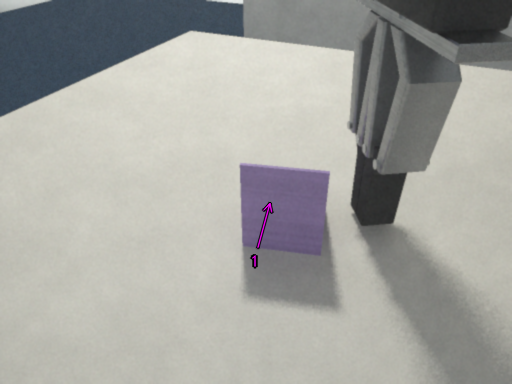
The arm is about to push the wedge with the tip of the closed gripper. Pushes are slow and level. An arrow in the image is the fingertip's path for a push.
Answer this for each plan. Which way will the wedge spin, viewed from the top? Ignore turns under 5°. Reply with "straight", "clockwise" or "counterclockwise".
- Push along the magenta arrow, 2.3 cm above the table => clockwise
